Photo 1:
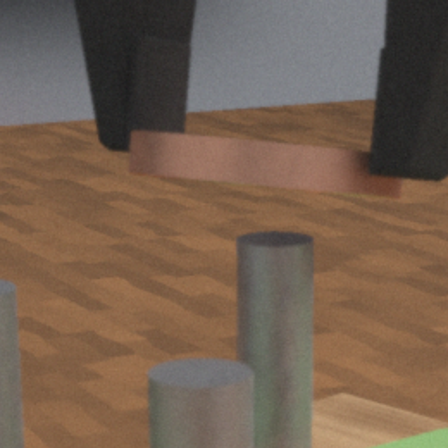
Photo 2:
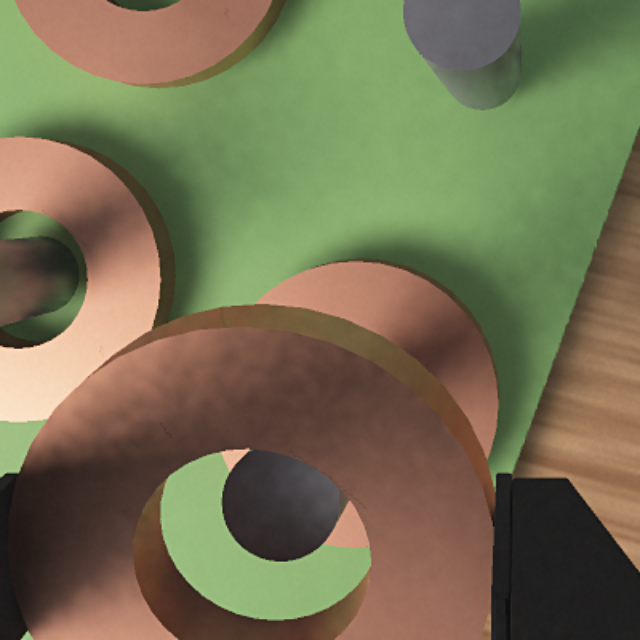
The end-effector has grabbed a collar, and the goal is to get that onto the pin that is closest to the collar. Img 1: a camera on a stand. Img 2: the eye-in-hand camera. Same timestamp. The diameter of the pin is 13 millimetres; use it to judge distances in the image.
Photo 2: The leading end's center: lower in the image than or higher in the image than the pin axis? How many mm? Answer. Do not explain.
1.1 mm higher
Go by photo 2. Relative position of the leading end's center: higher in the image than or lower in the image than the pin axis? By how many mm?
1.1 mm higher
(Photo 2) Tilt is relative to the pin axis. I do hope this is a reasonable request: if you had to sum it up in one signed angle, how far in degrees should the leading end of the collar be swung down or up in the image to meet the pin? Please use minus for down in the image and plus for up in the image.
-11°
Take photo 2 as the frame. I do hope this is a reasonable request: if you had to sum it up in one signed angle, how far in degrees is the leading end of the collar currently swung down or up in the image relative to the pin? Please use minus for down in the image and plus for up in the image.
+11°
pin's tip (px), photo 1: [274, 239]
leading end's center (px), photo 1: [265, 186]
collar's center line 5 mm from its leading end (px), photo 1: [267, 156]
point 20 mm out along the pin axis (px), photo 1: [274, 119]
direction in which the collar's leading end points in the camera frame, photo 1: [-0.09, 0.98, 0.17]
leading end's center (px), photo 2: [271, 520]
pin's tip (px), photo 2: [280, 502]
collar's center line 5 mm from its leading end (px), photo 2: [257, 548]
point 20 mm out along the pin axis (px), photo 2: [224, 576]
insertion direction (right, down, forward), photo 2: [0.01, 0.01, 1.00]
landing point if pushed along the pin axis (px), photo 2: [292, 492]
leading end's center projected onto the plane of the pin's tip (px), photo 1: [265, 239]
